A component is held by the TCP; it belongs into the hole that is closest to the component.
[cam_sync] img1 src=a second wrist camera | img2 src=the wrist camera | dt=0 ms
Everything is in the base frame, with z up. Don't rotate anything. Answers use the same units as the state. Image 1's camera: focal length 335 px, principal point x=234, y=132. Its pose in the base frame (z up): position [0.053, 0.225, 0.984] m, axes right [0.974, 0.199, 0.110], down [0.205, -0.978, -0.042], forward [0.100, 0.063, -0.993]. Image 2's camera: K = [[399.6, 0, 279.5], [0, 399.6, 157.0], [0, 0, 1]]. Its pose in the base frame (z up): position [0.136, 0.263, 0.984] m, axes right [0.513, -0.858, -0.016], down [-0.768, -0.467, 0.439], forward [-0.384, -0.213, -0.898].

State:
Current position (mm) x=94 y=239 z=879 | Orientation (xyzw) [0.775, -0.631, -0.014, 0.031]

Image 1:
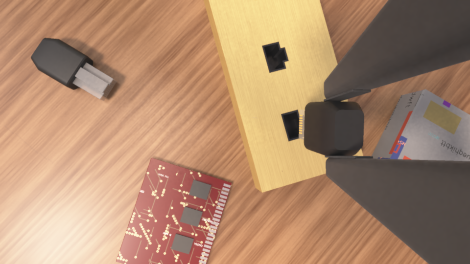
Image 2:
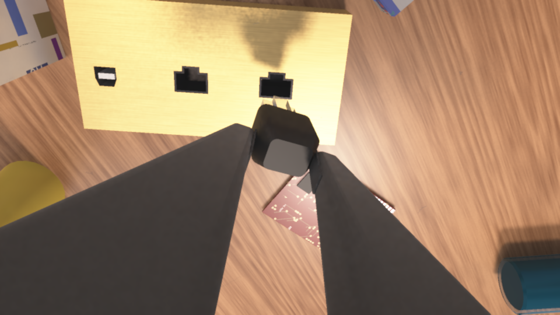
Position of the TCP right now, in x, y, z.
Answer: x=94 y=239 z=879

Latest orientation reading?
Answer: [0.775, -0.631, -0.014, 0.031]

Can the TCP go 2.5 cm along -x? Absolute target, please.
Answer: x=69 y=239 z=879
